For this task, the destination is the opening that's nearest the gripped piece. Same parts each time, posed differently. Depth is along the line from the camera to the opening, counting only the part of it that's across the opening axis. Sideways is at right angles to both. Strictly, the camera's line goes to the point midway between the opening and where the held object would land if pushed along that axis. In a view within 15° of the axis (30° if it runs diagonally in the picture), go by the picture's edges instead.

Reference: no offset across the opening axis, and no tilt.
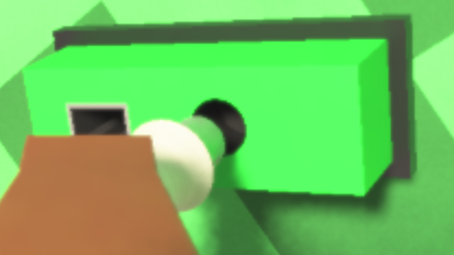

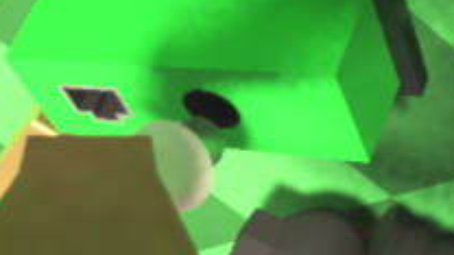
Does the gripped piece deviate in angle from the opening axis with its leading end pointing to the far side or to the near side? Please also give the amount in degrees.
far side, 32°
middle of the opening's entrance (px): (211, 109)
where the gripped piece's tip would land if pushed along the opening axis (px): (212, 115)

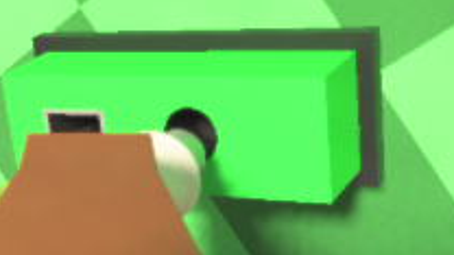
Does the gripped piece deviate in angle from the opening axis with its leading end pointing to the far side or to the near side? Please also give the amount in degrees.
far side, 6°
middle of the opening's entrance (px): (190, 135)
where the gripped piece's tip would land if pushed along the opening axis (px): (201, 138)

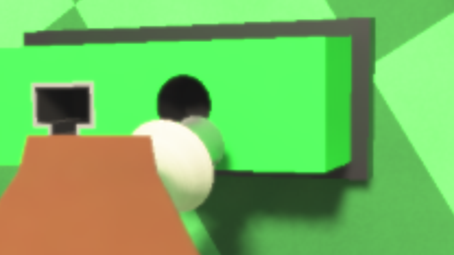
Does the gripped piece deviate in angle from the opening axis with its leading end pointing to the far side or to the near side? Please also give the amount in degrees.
near side, 6°
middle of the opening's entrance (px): (183, 104)
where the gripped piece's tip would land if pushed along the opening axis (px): (213, 138)
